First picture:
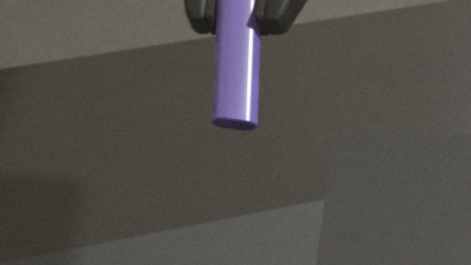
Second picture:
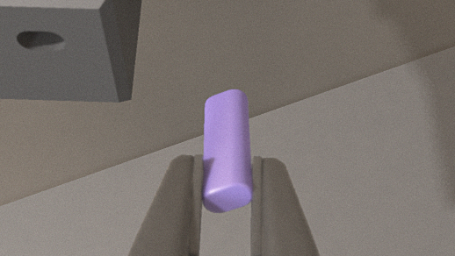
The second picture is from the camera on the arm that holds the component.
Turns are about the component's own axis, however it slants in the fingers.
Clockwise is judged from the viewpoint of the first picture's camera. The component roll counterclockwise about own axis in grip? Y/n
no

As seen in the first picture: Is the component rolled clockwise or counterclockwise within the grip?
clockwise
